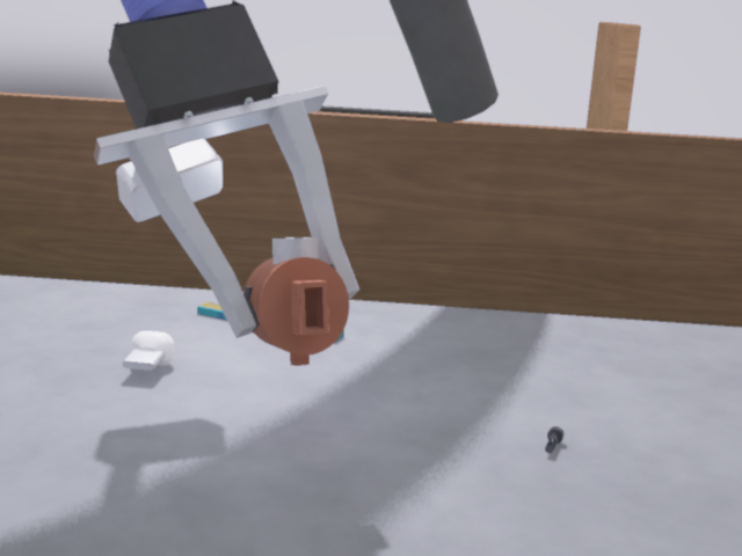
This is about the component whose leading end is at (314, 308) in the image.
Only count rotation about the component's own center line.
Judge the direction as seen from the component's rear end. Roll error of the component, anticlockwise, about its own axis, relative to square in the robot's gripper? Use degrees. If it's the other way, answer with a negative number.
14

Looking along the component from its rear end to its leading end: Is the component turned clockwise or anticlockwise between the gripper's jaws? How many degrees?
14° anticlockwise
